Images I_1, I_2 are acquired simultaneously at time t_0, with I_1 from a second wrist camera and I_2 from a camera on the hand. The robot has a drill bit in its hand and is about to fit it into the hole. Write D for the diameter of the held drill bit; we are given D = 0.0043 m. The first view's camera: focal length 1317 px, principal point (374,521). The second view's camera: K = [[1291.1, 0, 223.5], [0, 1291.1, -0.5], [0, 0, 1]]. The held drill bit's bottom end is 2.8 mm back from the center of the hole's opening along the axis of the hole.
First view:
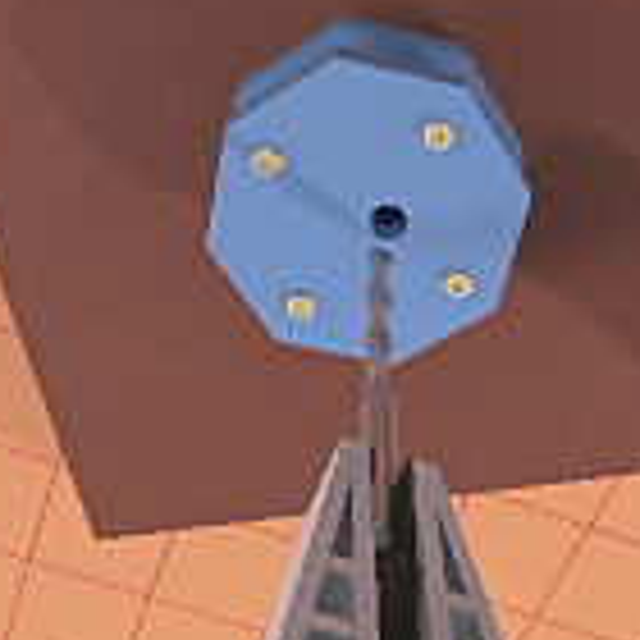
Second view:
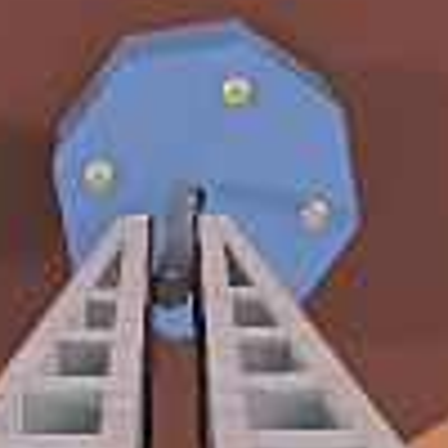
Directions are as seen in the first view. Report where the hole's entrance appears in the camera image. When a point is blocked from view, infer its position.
(388,222)
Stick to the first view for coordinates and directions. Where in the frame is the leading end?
(381,253)
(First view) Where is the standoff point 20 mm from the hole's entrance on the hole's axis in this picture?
(386,280)
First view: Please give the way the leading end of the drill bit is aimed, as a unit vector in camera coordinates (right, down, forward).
[0.01, -0.70, 0.71]
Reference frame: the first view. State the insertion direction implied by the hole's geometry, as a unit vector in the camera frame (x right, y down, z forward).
[0.02, -0.60, 0.80]
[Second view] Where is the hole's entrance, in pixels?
(188,202)
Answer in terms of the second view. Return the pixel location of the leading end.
(185,184)
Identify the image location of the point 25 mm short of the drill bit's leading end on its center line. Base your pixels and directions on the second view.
(181,219)
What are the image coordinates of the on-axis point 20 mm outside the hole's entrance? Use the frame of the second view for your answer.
(193,246)
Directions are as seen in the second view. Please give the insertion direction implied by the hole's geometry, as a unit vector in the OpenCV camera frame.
[-0.06, -0.17, 0.98]
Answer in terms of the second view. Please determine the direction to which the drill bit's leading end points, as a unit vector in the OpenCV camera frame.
[0.00, -0.05, 1.00]
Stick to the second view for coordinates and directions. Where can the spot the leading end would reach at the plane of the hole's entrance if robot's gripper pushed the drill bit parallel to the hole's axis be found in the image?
(185,179)
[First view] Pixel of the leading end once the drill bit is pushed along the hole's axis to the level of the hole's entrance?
(381,245)
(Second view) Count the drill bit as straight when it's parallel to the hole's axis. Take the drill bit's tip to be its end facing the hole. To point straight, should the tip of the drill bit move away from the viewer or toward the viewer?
toward
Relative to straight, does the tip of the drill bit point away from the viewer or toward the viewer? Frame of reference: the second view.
away
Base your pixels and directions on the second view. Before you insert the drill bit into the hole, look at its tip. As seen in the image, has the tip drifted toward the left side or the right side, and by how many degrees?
The right side, 3 degrees
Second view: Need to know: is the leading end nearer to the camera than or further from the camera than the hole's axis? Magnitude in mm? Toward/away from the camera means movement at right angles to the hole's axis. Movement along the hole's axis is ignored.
nearer, 3.9 mm
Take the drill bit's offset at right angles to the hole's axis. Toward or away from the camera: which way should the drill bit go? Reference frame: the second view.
Away from the camera
